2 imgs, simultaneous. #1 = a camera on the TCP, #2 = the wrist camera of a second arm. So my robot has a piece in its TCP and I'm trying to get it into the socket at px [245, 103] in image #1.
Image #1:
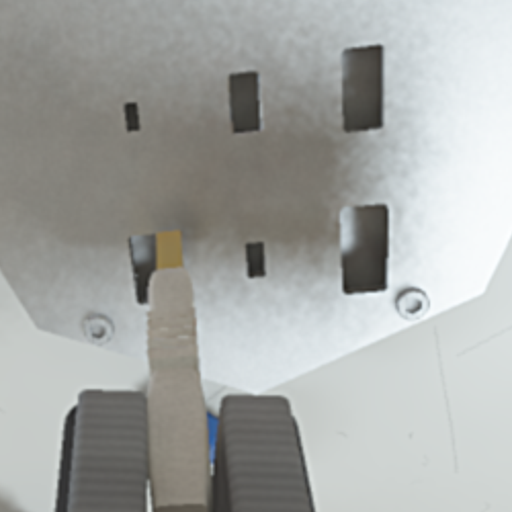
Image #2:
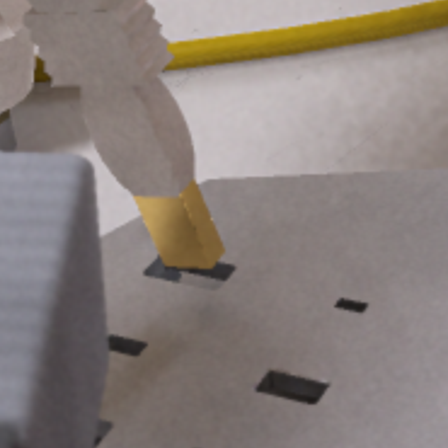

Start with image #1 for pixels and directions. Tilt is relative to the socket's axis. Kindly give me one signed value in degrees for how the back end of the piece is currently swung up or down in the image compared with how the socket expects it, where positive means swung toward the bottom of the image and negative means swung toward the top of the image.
+11°

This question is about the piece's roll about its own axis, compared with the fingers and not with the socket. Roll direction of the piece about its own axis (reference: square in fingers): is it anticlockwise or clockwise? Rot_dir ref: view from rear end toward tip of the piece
Anticlockwise

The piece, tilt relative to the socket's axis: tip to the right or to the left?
Left

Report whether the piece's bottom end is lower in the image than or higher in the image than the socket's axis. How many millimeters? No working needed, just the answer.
26 mm lower

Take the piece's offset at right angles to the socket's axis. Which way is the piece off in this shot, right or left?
It's off to the left.

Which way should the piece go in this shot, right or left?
It should go right.
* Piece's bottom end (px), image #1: x=170, y=253
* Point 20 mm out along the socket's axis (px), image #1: x=244, y=123
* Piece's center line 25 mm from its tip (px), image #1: x=173, y=326
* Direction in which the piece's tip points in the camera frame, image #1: [0.02, -0.64, 0.76]
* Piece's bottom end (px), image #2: x=195, y=258
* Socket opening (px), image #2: x=291, y=385
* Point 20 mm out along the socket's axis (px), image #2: x=276, y=274
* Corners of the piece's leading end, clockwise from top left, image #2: x=179, y=249, x=225, y=251, x=211, y=268, x=165, y=266
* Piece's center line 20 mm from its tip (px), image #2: x=148, y=152
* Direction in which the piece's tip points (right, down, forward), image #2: [0.30, 0.78, 0.55]
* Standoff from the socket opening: 7 mm
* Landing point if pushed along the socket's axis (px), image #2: x=201, y=294
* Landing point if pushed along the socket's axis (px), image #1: x=173, y=242
